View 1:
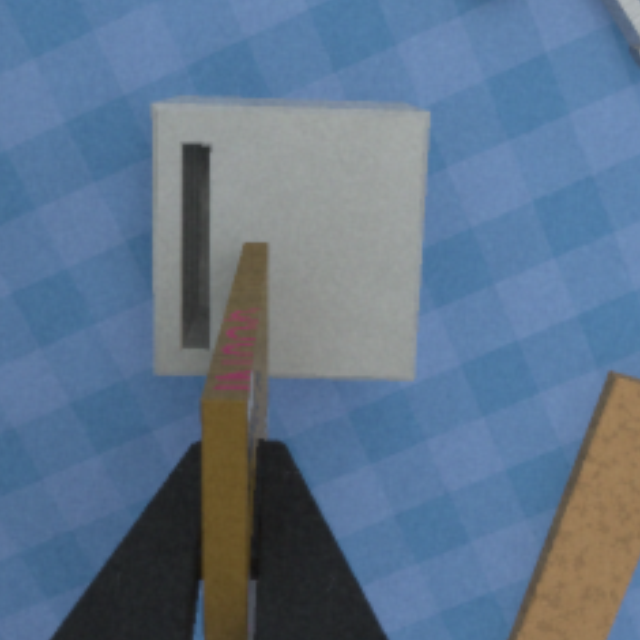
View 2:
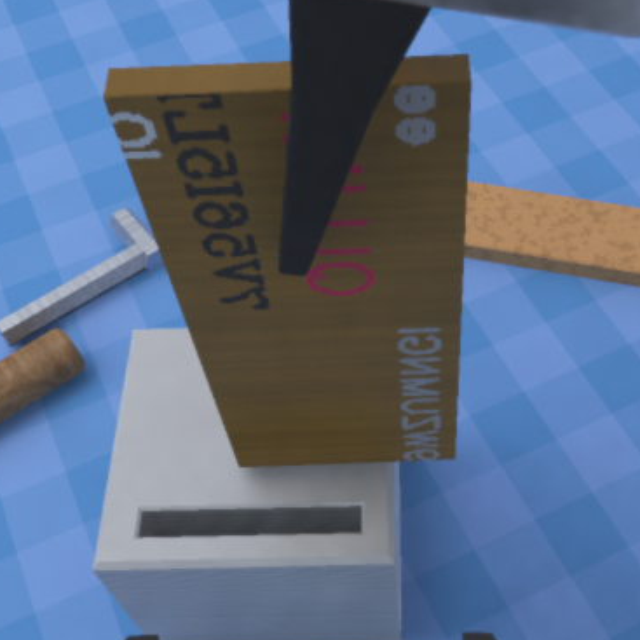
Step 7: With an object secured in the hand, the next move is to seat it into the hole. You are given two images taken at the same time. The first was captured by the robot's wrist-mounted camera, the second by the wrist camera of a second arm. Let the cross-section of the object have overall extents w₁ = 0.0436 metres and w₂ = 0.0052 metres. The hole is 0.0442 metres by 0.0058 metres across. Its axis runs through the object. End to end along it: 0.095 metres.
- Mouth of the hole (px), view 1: [195, 250]
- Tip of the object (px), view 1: [256, 342]
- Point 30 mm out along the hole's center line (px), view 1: [179, 281]
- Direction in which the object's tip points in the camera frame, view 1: [-0.02, -0.23, 0.97]
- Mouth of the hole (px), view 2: [250, 520]
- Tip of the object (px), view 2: [347, 452]
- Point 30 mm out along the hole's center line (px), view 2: [222, 447]
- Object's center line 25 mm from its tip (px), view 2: [336, 387]
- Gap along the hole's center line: 3 mm
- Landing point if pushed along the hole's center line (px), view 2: [348, 458]
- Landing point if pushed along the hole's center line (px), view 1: [256, 338]
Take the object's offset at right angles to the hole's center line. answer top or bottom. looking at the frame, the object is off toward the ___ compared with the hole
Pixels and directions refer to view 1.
bottom
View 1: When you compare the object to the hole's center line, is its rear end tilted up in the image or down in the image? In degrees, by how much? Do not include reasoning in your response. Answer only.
0°
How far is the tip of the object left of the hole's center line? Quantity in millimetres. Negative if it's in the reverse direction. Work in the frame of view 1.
-13
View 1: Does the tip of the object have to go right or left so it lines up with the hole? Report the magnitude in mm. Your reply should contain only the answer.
13 mm left
